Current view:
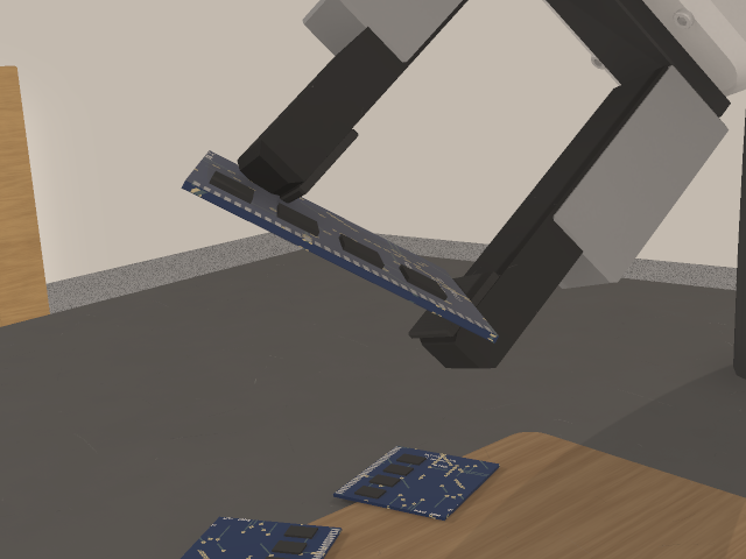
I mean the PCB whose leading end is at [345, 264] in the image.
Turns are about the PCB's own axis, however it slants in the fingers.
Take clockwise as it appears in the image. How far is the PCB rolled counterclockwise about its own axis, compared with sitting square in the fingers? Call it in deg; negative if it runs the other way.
17
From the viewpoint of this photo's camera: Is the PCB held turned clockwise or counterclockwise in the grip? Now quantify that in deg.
17 deg counterclockwise
